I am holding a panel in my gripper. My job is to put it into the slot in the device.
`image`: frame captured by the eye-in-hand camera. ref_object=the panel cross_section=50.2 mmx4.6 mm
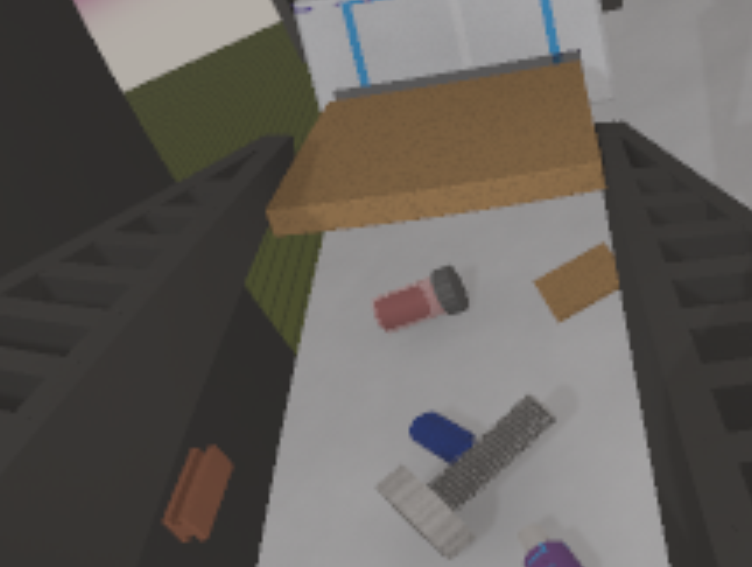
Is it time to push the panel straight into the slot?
Yes. It's lined up and straight, so push it straight in.

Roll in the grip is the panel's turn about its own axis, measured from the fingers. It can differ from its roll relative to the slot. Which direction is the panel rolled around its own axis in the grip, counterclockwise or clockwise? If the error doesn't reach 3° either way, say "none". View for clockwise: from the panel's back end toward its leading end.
counterclockwise
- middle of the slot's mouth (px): x=456, y=83
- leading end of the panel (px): x=454, y=93
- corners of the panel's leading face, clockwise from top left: x=328, y=101, x=580, y=59, x=584, y=81, x=334, y=122
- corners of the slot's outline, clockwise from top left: x=332, y=90, x=579, y=49, x=584, y=72, x=338, y=113
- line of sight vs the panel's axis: 21°
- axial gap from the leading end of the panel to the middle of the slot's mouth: 5 mm
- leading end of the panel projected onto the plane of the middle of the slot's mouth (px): x=456, y=83
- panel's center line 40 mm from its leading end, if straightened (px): x=434, y=187
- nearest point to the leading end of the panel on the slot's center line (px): x=454, y=92
